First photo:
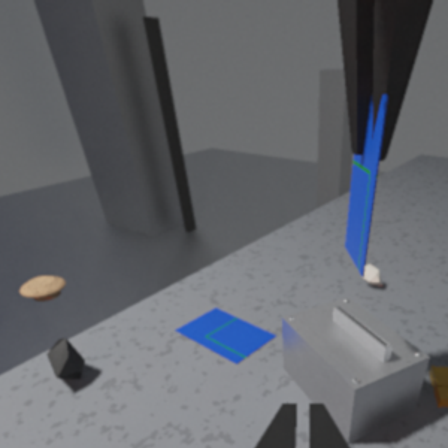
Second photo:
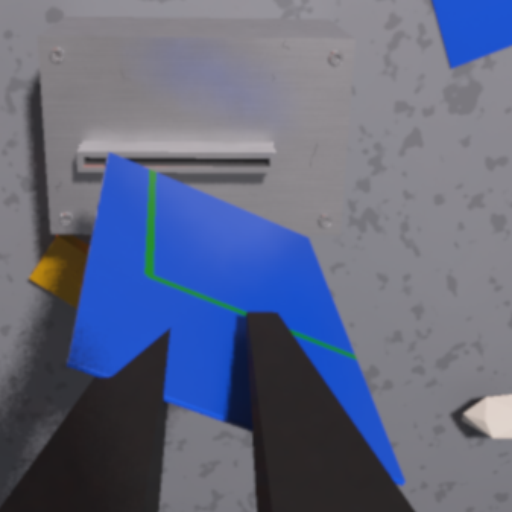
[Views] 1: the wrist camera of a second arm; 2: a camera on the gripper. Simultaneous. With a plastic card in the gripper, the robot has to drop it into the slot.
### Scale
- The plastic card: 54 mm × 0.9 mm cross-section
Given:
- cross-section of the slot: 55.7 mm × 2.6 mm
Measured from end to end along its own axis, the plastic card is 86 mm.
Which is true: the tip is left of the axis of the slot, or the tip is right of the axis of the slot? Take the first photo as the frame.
Left

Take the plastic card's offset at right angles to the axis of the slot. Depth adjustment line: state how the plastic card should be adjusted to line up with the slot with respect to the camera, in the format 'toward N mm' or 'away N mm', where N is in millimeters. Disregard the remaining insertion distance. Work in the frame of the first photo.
toward 5 mm

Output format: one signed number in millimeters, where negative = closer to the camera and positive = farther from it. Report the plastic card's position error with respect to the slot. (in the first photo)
5

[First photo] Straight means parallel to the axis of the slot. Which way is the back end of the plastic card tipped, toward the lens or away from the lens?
Away from the lens

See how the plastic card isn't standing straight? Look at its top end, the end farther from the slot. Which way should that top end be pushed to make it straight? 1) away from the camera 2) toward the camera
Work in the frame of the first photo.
2

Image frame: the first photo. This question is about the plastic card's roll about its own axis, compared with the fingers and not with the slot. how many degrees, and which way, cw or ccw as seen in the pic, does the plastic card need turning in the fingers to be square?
25° ccw

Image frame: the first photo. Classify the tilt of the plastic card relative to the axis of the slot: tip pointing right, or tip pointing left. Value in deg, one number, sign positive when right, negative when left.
-1

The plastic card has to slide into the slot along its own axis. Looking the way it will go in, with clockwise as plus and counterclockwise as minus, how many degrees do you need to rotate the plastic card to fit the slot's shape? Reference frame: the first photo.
-25°

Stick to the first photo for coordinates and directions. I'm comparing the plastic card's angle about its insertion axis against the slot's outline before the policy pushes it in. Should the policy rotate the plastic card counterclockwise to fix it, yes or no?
Yes.
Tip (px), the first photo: (353, 261)
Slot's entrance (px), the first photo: (361, 324)
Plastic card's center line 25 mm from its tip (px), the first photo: (358, 220)
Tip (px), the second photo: (211, 197)
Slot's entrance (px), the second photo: (176, 162)
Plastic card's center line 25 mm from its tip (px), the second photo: (217, 242)
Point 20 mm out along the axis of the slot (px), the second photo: (174, 182)
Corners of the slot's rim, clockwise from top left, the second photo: (83, 157), (269, 158), (269, 167), (83, 165)
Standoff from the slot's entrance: 4.4 cm
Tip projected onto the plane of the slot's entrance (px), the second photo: (209, 148)
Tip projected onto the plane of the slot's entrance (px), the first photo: (348, 319)

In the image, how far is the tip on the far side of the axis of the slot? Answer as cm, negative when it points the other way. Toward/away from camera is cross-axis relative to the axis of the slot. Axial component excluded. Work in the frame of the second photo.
-0.5

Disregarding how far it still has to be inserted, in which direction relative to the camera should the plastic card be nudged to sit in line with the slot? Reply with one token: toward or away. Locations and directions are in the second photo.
away
